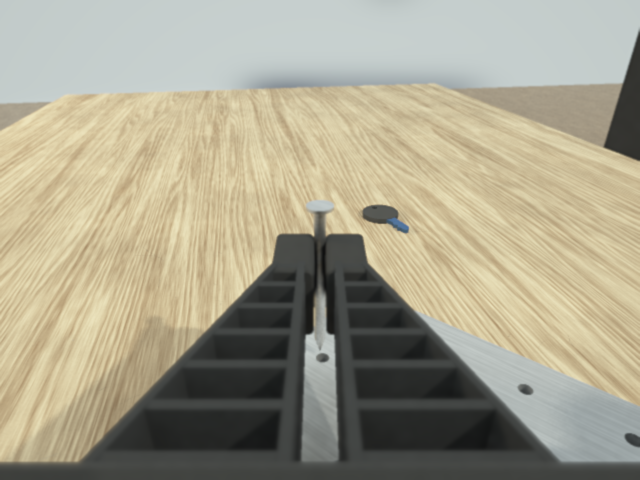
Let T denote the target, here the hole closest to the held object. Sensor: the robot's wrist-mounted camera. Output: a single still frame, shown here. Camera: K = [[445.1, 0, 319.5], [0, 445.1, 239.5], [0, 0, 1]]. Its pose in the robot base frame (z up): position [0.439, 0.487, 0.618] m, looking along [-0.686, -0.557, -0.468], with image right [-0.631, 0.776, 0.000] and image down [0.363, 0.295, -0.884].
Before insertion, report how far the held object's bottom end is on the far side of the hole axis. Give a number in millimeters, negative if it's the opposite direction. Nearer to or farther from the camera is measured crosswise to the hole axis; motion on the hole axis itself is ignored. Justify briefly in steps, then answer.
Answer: Tip at [319, 350], hole at [322, 357]
Gap along the axis ≈ 2.0 mm
Pushed straight in, it lands at [319, 354]
Its miss has a component of 3.0 px to the far side
Scale that way ≈ 2.13 px/mm
Offset = 3.0 / 2.13 = 1.4 mm
Answer: 1.4
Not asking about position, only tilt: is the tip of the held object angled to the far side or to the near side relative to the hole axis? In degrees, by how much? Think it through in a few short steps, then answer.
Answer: Tip at [319, 350]
50 mm back along its center line: [319, 210]
If it were straight, that would be at [319, 210]
The difference has a component of 0.0 px to the near side
At about 1.49 px/mm, that's 0.0 / 1.49 = 0.0 mm
Its top leans asin(0.0 / 50) = 0° that way
Answer: 0°
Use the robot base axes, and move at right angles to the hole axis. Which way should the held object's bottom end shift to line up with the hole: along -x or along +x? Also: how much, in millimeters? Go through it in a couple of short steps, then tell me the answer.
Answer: Move right ≈ 0.9 mm, along [-0.63, 0.78, 0.00]
Move to the far side ≈ -1.4 mm, along [-0.78, -0.63, 0.00]
x: 0.9 × -0.63 + -1.4 × -0.78 = 0.5 mm
Answer: +x, 0.5 mm
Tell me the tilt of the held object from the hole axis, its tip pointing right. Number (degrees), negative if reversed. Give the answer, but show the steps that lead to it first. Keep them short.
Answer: Tip at [319, 350]
50 mm back along its center line: [319, 210]
If it were straight, that would be at [319, 210]
The difference has a component of 0.0 px left
At about 3.63 px/mm, that's 0.0 / 3.63 = 0.0 mm
Its top leans asin(0.0 / 50) = 0° that way
Answer: 0
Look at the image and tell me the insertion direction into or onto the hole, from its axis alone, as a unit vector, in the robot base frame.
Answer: [0.00, 0.00, -1.00]
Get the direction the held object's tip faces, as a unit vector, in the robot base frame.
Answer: [0.00, 0.00, -1.00]
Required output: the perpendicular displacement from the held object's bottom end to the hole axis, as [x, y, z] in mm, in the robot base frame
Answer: [0.6, 1.5, 0.0]
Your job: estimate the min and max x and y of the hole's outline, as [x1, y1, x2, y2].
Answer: [315, 353, 329, 362]
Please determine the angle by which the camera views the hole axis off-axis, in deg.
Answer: 47°
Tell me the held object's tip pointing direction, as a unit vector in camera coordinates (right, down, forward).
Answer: [0.00, 0.88, 0.47]
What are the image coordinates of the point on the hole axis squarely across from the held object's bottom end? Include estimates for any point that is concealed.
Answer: [322, 353]
